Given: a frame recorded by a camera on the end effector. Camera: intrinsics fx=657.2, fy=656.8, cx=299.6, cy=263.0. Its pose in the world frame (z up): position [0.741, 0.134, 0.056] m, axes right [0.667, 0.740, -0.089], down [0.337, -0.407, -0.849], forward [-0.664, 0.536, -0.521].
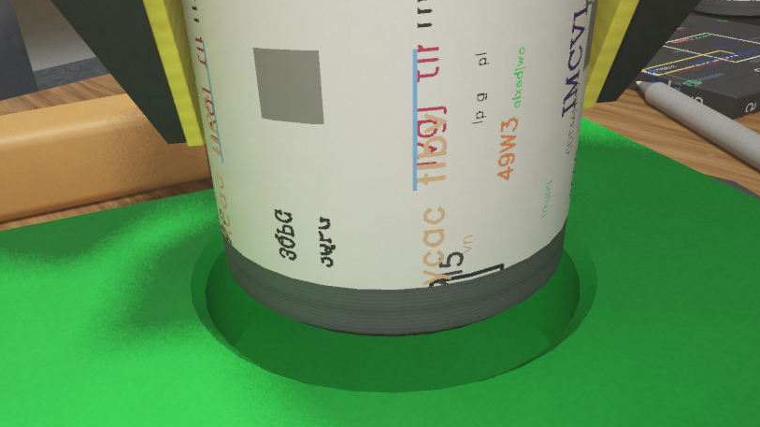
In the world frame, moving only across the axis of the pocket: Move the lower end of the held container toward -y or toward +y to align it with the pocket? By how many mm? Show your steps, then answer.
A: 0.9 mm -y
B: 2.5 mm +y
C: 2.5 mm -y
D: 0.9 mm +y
Move to the right ≈ -0.6 mm, along [0.74, 0.67, 0.00]
Move further from the camera ≈ -0.7 mm, along [-0.67, 0.74, 0.00]
y: -0.6 × 0.67 + -0.7 × 0.74 = -0.9 mm
Answer: A

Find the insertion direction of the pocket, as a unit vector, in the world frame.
[0.00, 0.00, -1.00]

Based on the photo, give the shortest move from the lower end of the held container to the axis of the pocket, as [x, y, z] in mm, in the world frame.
[0.0, -0.9, 0.0]

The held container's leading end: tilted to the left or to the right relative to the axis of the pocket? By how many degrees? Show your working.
Leading end at [388, 244]
30 mm back along its center line: [383, 49]
If it were straight, that would be at [384, 49]
The difference has a component of 0.2 px to the left
At about 7.61 px/mm, that's 0.2 / 7.61 = 0.0 mm
Its top leans asin(0.0 / 30) = 0° that way
Answer: 0°

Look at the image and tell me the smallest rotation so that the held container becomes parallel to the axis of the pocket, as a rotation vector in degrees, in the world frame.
[0, 0, 0]

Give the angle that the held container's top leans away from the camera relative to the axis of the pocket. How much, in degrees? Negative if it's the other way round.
0

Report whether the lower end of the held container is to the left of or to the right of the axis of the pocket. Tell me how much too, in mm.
Right, 0.6 mm

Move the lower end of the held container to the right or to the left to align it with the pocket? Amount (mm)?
Left, 0.6 mm
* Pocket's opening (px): [385, 257]
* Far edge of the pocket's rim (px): [383, 180]
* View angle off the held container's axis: 60°
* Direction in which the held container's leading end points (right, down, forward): [0.09, 0.85, 0.52]
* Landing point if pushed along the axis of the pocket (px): [388, 255]
